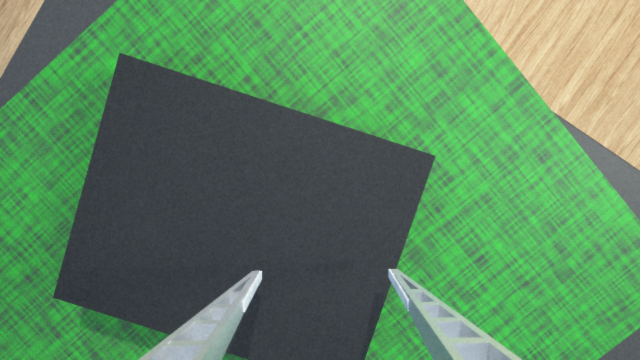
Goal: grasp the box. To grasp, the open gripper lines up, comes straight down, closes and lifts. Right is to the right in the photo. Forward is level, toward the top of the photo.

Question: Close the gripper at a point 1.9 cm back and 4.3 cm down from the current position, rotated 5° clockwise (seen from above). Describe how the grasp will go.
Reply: A finger hits the box on the way in.
